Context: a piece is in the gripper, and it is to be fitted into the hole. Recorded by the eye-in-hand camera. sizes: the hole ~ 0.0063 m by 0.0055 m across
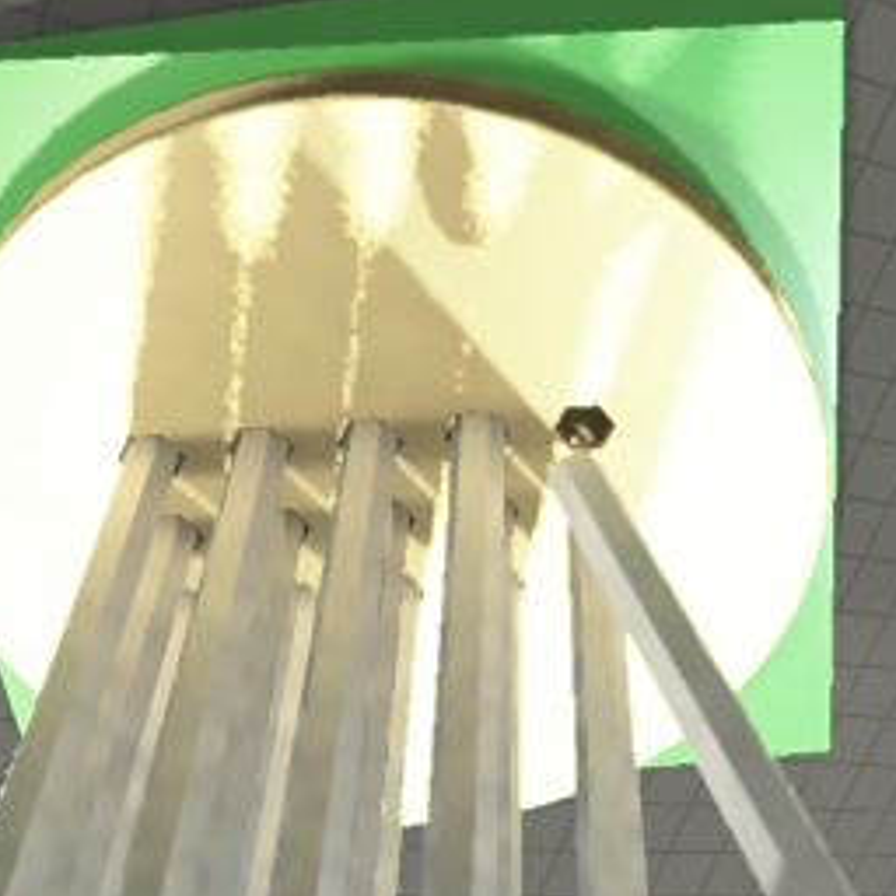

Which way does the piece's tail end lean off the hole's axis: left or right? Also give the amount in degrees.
right, 17°

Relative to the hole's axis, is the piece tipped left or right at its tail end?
right

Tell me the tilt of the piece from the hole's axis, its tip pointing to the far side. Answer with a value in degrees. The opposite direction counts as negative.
-2

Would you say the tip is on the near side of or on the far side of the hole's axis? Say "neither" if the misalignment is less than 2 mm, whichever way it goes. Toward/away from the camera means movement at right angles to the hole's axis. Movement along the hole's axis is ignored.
near side

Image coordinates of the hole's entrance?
[584, 428]

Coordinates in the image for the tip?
[574, 472]

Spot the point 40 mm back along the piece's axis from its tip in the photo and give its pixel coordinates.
[752, 790]

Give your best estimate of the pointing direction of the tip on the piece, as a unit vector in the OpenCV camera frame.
[-0.40, -0.54, 0.74]

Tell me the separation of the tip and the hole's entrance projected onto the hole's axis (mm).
20.9 mm

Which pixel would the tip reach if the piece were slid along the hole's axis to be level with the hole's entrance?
[568, 353]

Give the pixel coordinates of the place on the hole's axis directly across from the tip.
[591, 552]

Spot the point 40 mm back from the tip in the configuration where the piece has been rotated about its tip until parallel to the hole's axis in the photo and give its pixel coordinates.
[588, 804]
